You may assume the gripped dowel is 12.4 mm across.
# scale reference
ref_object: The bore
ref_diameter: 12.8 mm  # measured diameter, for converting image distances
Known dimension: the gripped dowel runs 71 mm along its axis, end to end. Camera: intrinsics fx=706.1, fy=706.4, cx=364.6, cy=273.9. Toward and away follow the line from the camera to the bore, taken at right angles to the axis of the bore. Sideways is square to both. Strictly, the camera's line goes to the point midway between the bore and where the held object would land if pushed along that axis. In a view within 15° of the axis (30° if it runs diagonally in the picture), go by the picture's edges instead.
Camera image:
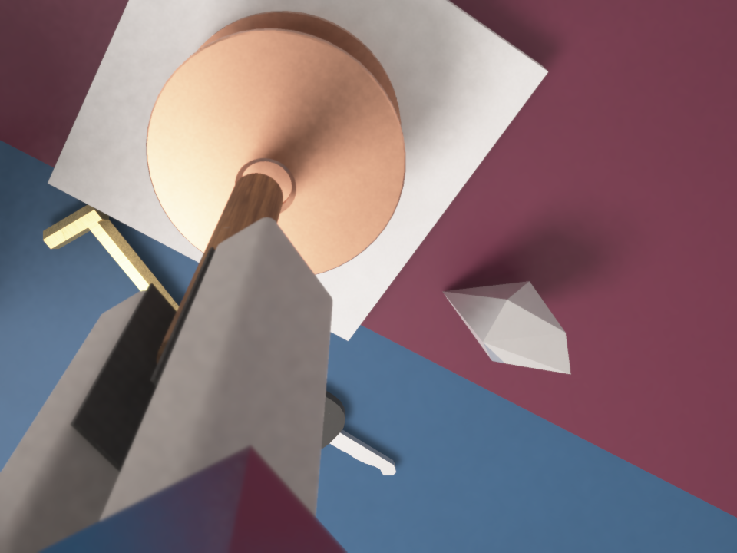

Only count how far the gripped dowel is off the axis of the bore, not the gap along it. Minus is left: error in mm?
-1.0 mm

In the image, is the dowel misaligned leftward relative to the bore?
Yes

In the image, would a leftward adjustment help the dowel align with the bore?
No

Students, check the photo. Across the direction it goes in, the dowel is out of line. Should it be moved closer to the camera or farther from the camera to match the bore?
Closer
